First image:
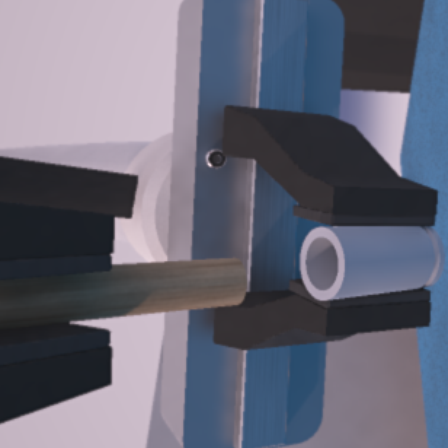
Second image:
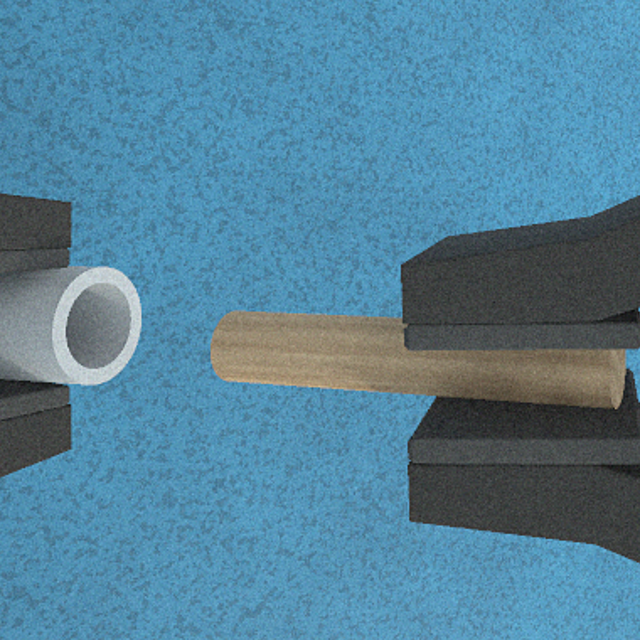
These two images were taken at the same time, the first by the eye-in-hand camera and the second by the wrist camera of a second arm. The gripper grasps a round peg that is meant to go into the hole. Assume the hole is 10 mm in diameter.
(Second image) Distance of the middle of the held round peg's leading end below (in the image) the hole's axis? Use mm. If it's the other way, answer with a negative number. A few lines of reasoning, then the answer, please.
Tip at (233, 345), hole at (100, 325)
Gap along the axis ≈ 17.5 mm
Pushed straight in, it lands at (103, 339)
Its miss has a component of 13.9 px down in the image
Scale that way ≈ 8.73 px/mm
Offset = 13.9 / 8.73 = 1.6 mm
Answer: 1.6
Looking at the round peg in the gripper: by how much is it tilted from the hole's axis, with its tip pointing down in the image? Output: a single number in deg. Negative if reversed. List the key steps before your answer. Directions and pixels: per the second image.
Tip at (233, 345)
30 mm back along its center line: (484, 359)
If it were straight, that would be at (489, 358)
The difference has a component of 1.6 px down in the image
At about 9.97 px/mm, that's 1.6 / 9.97 = 0.2 mm
Its back end leans asin(0.2 / 30) = 0° that way
Answer: 0
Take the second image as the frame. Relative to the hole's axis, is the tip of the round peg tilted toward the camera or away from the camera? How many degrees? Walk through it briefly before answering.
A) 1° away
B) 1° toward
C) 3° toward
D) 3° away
If it were straight, the round peg would be seen about 56° from end-on
It's seen about 53° from end-on
Its back end leans 56 - 53 = 3° toward the camera, so its tip points away from the camera
Answer: D
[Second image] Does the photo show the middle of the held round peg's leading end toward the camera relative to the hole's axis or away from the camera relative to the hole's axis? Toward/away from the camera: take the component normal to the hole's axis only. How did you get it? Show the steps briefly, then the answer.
The second image: tip at (233, 345), hole at (100, 325)
The first image: tip at (235, 281), hole at (321, 263)
Let g be the gap along the axis, d the offset away from the second image's camera, and s the offset downward in the second image
s ≈ 1.6 mm
In the second image it looks 13.5 mm out along the axis: 0.74 g + 0.67 d - 0.01 s = 13.5
In the first image it looks 14.1 mm out along the axis: 0.81 g - 0.55 d + 0.21 s = 14.1
Solving: g = 17.5 mm, d = 0.8 mm
Answer: Away
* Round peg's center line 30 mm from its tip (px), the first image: (23, 297)
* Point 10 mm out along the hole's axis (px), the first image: (274, 267)
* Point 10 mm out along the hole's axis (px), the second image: (173, 328)
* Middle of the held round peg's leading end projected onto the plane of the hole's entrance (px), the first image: (322, 273)
